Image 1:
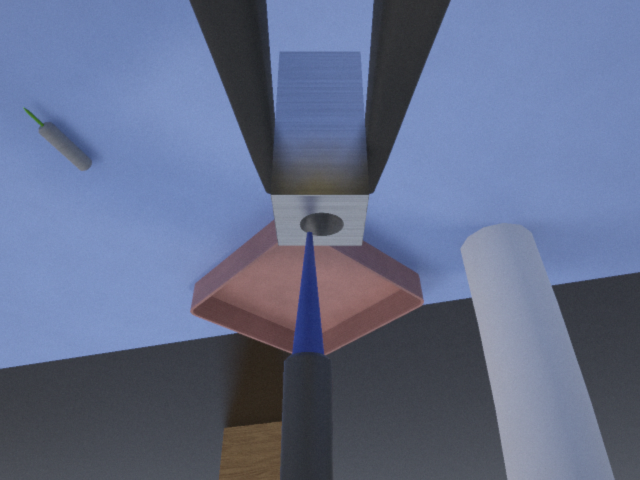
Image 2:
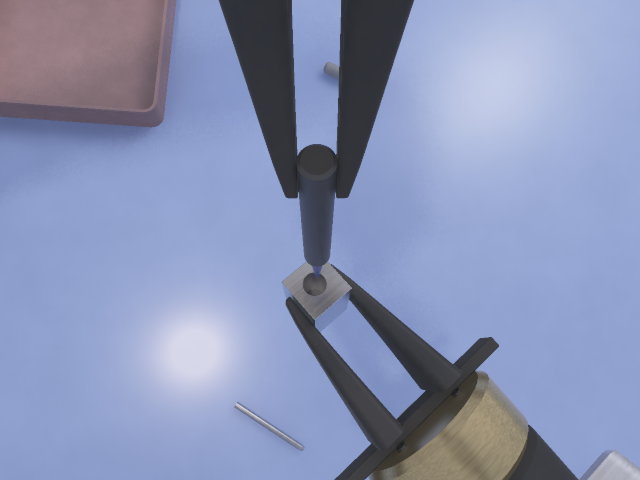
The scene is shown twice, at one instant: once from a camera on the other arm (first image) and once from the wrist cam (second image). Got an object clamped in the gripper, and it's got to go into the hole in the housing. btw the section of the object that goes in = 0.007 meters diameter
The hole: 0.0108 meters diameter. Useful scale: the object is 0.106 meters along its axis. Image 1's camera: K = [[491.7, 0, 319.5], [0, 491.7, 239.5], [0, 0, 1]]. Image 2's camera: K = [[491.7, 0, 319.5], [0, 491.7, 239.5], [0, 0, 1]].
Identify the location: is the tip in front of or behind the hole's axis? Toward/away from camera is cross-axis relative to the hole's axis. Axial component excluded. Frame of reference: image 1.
Behind
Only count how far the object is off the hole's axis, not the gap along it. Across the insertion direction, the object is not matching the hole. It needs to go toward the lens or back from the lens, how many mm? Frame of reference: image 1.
Toward the lens, 1.8 mm.
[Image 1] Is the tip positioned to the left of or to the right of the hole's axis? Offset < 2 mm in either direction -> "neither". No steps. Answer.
Left
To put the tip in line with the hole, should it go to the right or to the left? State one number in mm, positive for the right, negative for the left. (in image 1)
+3.0
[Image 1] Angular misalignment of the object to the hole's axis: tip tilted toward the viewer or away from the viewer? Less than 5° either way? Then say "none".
none
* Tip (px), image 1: (309, 233)
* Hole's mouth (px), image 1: (321, 224)
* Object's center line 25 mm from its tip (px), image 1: (308, 331)
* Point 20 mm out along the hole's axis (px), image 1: (322, 301)
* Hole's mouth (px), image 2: (314, 284)
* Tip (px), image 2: (317, 276)
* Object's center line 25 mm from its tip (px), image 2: (317, 259)
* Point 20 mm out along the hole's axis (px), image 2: (314, 271)
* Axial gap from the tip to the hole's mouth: 1.3 mm
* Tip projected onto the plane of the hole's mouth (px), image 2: (317, 276)
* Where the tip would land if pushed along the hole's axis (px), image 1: (309, 228)
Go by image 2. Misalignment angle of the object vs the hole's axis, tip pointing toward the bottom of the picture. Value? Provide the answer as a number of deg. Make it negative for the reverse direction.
0
